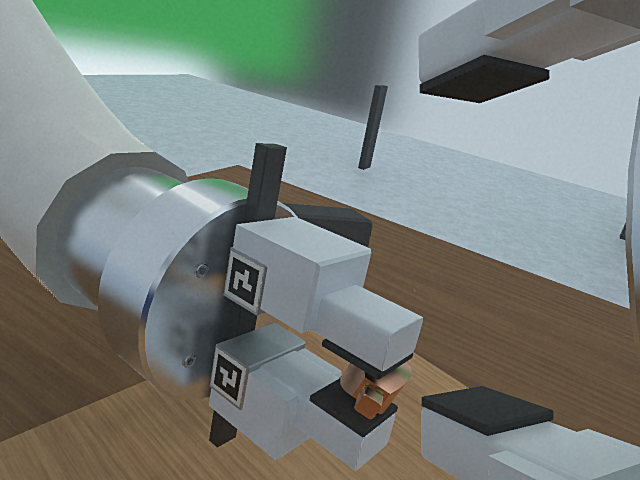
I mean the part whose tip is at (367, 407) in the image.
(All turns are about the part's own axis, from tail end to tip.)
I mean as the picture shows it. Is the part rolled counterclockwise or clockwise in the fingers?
clockwise
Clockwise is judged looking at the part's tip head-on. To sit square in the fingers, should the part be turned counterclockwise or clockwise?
counterclockwise
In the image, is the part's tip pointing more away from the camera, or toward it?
toward
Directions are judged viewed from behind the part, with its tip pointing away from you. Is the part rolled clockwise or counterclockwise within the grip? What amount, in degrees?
counterclockwise, 18 deg
